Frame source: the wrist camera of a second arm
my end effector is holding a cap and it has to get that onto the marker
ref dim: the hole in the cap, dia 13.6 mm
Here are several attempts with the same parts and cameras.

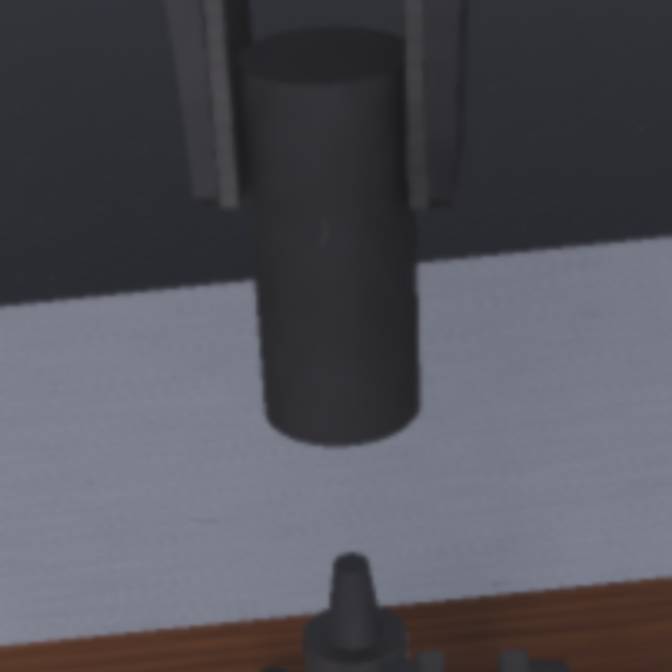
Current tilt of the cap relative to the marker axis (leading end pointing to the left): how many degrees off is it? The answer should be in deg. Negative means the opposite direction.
0
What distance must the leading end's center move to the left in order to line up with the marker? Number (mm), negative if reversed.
-0.1
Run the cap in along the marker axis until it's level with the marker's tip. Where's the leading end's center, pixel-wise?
(350, 564)
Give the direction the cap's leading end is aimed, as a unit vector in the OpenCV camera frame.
[0.05, 0.83, 0.56]

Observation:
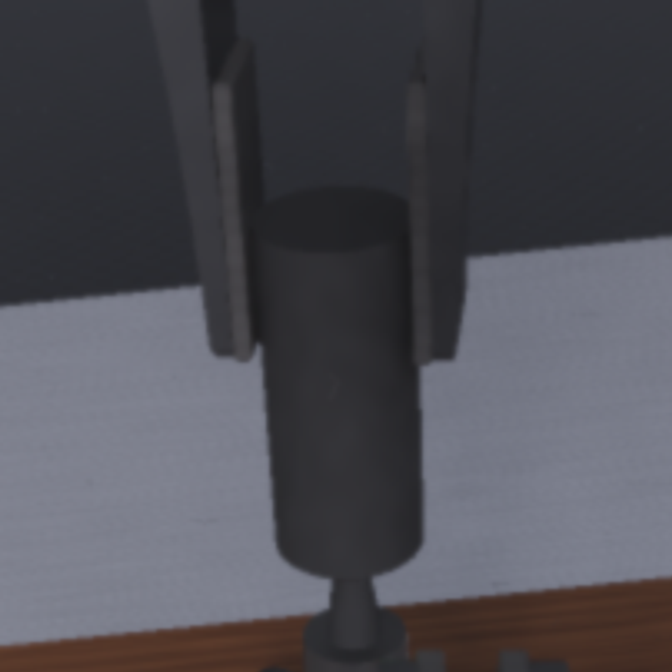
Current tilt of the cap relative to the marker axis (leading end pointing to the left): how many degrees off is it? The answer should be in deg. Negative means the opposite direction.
0
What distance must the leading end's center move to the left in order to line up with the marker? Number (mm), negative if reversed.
0.0
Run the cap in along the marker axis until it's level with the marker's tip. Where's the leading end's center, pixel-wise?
(351, 562)
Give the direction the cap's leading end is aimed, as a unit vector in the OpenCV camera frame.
[0.05, 0.83, 0.56]

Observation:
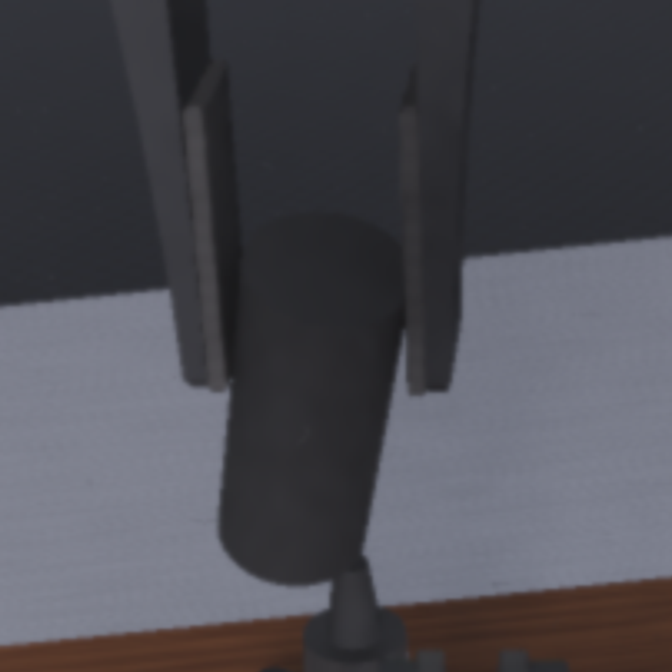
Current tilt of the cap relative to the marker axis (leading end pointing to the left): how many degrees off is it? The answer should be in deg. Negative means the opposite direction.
+8
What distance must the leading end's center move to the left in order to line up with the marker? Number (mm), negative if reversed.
-6.2
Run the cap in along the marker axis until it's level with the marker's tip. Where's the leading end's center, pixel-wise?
(293, 563)
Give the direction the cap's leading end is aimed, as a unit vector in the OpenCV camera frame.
[-0.10, 0.64, 0.76]

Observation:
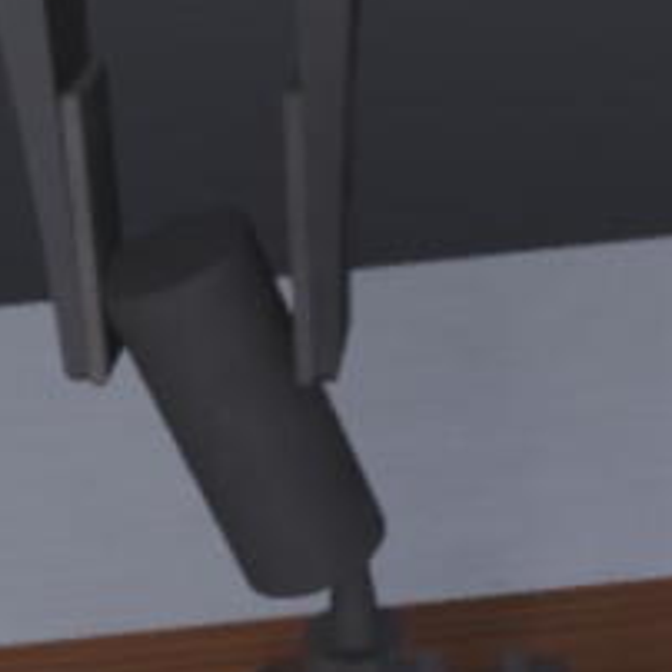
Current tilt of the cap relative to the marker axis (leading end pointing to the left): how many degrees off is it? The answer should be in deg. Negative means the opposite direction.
-19
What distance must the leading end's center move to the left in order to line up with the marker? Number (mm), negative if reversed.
-3.6
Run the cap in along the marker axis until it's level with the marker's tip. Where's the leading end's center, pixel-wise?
(318, 583)
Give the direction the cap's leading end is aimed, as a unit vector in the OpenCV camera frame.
[0.38, 0.76, 0.53]

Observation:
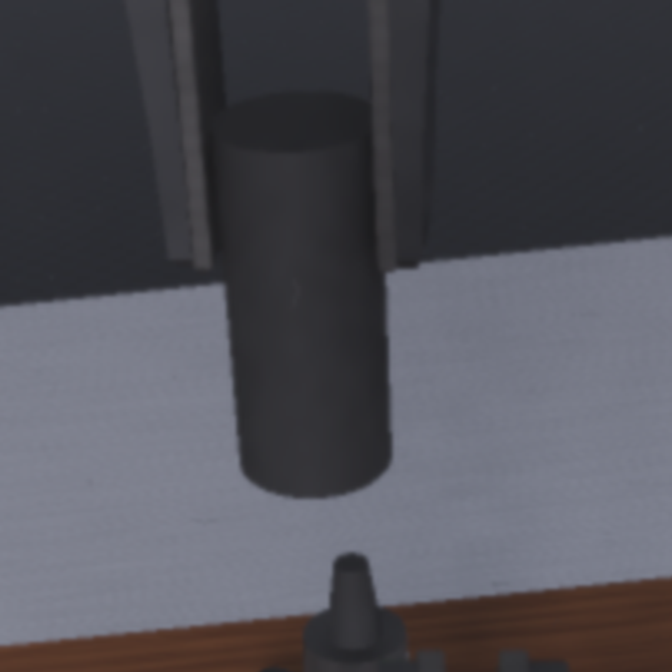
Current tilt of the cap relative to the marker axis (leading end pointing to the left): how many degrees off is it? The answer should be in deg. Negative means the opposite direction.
0
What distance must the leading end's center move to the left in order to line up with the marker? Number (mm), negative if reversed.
-3.1
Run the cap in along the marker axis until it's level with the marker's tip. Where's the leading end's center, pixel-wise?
(322, 561)
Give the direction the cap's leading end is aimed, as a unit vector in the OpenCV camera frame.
[0.05, 0.83, 0.56]

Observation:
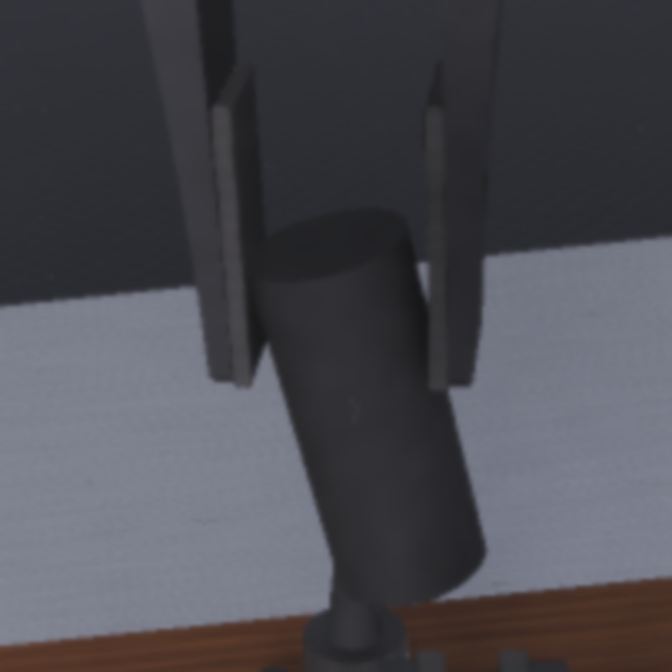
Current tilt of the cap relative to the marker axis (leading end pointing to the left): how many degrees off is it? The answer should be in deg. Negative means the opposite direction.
-12
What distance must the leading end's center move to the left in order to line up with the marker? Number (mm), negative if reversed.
+6.5
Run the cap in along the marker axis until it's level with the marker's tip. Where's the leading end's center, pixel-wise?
(413, 586)
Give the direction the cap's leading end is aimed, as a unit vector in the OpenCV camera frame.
[0.25, 0.82, 0.51]

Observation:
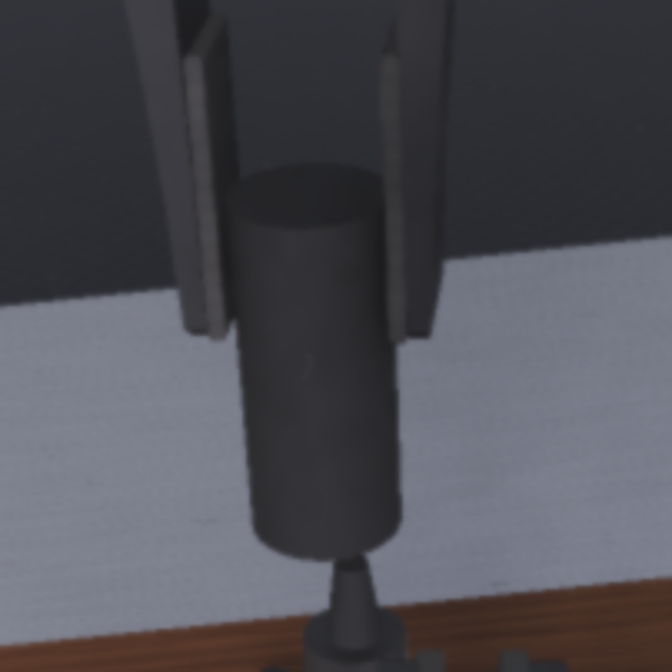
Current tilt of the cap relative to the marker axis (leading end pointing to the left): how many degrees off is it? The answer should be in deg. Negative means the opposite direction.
0
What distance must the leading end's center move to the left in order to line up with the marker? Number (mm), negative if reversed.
-2.3
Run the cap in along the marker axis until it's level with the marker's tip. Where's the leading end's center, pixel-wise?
(329, 565)
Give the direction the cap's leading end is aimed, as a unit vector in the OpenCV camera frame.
[0.05, 0.83, 0.56]
